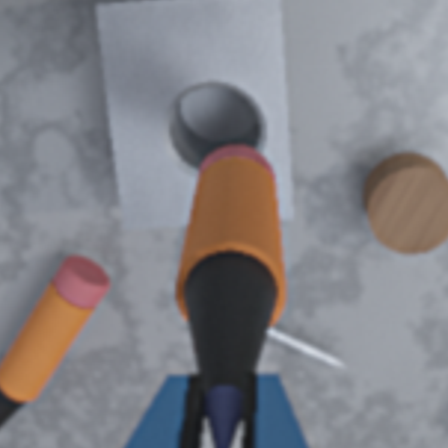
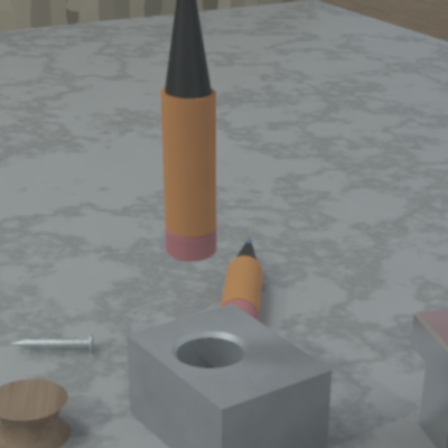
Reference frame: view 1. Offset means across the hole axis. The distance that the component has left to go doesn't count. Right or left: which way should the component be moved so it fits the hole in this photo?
left

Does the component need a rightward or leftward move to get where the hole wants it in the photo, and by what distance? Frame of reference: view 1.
Leftward, 7.3 mm

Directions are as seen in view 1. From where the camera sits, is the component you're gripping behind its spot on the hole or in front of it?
In front
